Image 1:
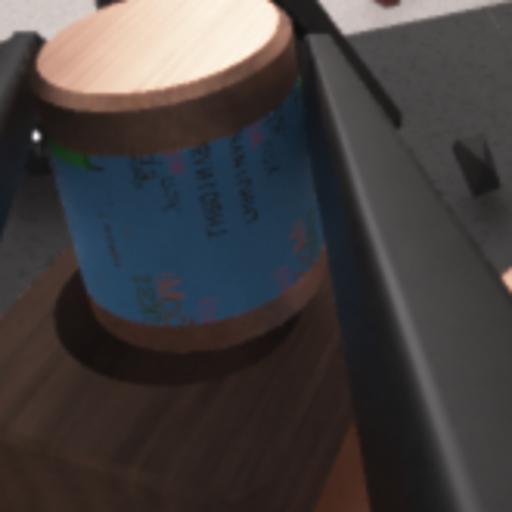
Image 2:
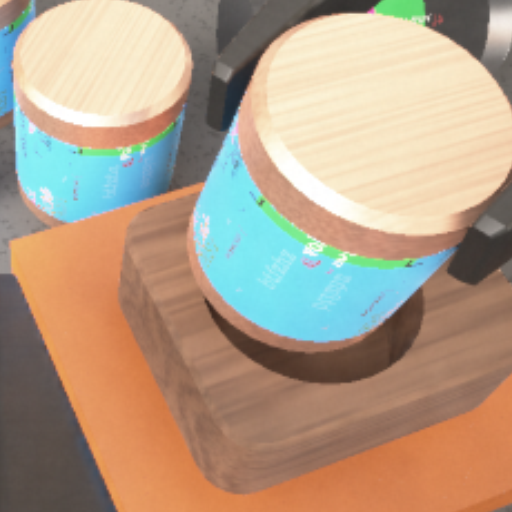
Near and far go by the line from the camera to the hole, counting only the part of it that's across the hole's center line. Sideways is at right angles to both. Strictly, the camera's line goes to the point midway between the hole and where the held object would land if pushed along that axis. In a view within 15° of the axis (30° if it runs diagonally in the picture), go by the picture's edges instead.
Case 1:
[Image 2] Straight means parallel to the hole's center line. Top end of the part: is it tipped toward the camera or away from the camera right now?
toward
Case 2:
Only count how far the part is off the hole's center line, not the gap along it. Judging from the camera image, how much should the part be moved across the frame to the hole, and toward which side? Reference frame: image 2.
6.3 mm toward the right
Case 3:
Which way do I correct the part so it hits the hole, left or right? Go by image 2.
right
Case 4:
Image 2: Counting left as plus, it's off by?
6.3 mm
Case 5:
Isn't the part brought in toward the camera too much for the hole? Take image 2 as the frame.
No
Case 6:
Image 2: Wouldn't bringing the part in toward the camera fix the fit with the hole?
Yes
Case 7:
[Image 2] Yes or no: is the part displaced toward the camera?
No
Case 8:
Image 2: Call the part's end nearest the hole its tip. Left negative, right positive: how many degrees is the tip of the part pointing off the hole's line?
-7°
